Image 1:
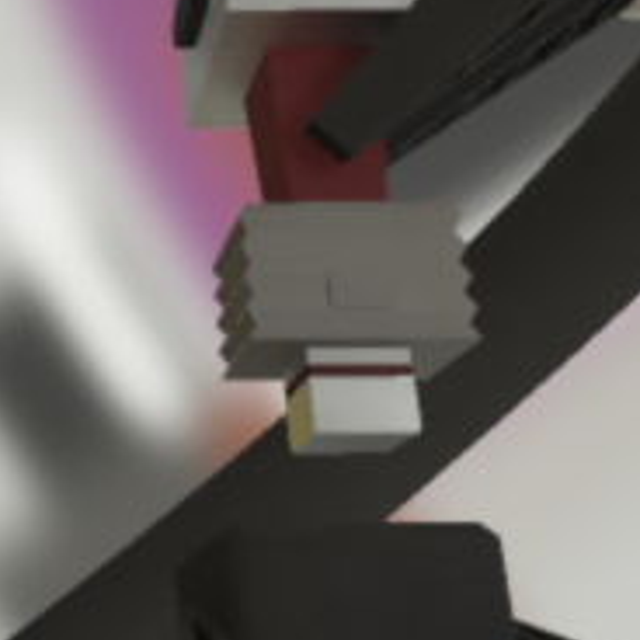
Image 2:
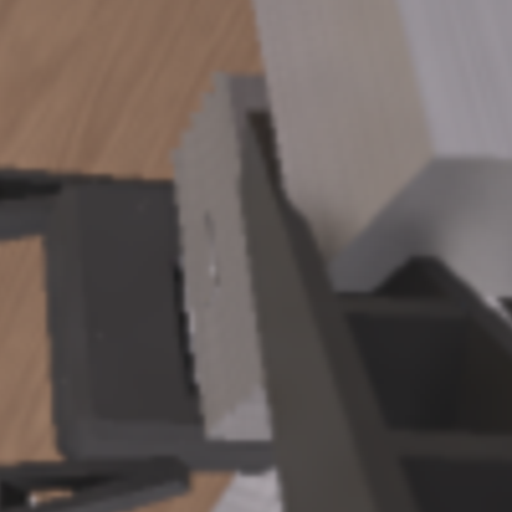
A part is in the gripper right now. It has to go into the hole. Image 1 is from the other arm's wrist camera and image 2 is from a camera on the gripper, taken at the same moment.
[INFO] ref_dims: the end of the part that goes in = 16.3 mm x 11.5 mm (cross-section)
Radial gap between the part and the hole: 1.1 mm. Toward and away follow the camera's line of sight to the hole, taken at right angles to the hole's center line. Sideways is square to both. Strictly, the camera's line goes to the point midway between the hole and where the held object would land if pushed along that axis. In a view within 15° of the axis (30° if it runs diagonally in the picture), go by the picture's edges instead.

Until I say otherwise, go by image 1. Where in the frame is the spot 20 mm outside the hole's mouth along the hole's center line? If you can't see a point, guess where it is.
(314, 430)
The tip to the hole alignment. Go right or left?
Left
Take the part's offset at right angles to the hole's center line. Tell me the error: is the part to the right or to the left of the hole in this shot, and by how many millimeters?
To the right, 5.6 millimeters
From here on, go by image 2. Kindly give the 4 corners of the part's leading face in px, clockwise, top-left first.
(182, 261), (263, 264), (281, 382), (196, 379)
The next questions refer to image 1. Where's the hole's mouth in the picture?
(327, 548)
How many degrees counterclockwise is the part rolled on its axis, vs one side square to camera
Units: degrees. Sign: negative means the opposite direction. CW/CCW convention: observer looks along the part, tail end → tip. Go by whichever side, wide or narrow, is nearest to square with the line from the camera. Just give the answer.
24
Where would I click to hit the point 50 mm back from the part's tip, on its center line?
(320, 172)
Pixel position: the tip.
(353, 443)
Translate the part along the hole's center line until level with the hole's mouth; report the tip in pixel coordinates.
(365, 542)
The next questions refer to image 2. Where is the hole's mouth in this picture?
(229, 325)
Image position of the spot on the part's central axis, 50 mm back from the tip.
(361, 174)
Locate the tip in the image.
(230, 320)
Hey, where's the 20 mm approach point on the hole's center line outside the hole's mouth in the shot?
(269, 281)
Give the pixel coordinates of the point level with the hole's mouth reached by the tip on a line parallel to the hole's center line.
(200, 353)
